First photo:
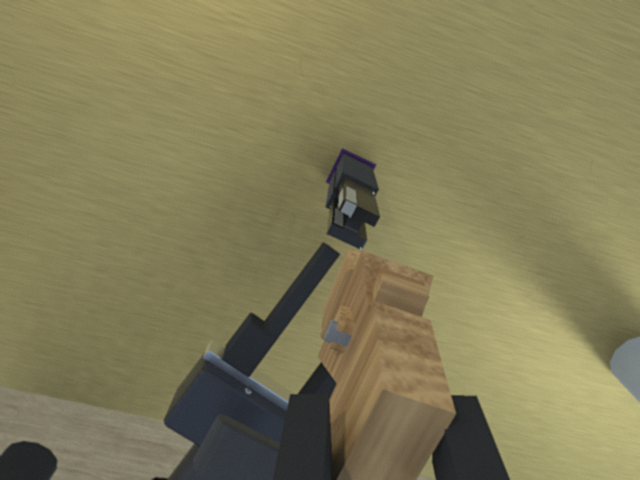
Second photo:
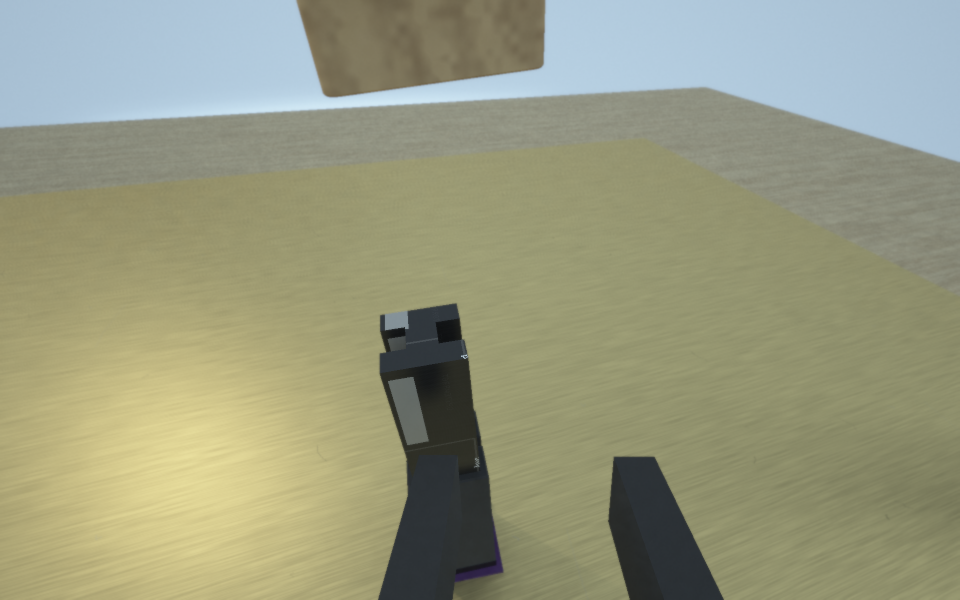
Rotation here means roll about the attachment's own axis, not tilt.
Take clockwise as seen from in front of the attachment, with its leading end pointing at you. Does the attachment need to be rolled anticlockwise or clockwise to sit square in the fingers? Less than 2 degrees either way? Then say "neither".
clockwise

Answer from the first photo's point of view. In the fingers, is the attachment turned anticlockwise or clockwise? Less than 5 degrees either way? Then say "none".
clockwise
